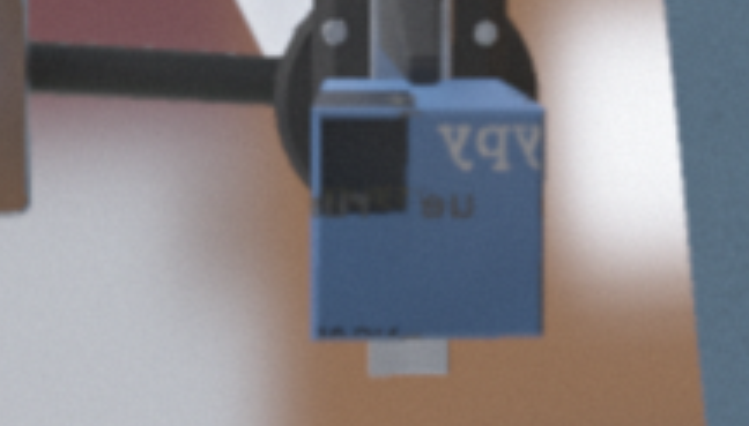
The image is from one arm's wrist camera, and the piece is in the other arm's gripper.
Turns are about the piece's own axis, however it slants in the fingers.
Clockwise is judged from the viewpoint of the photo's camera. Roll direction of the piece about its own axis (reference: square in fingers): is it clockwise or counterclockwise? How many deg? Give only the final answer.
0°
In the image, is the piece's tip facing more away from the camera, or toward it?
Toward
